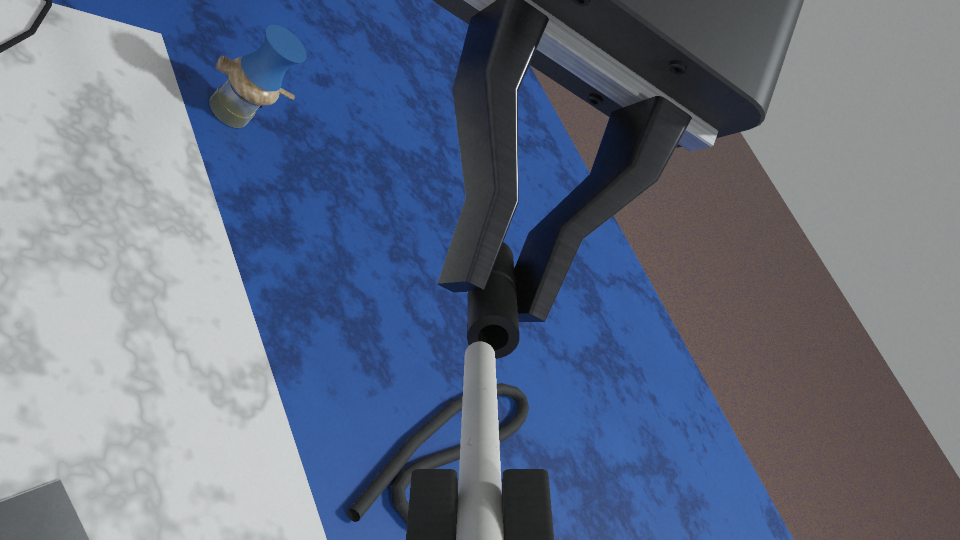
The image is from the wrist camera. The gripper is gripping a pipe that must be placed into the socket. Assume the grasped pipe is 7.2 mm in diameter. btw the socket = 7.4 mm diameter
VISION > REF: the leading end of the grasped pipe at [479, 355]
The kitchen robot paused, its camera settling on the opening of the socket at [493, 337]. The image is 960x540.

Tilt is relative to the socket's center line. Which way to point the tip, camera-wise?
Toward the camera.
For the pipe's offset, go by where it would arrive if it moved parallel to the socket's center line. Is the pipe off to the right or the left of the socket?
It's off to the left.
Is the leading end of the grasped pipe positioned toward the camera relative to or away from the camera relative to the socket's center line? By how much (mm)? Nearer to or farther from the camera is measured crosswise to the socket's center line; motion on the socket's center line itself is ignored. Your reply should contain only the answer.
away, 1 mm
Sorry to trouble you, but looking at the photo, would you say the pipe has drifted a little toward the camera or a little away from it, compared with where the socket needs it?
away
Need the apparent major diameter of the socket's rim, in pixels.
31 px
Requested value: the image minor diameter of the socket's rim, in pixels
25 px
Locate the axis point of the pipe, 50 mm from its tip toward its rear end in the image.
[479, 452]
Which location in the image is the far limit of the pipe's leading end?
[480, 370]
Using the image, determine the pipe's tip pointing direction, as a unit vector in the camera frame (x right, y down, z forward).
[0.00, -0.25, 0.97]
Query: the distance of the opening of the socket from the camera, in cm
21.2 cm
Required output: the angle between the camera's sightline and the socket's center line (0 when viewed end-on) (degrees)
34°
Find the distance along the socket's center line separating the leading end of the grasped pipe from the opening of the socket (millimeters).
7 mm
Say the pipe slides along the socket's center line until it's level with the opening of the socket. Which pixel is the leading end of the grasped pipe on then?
[479, 339]
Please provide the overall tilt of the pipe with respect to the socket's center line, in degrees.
15°
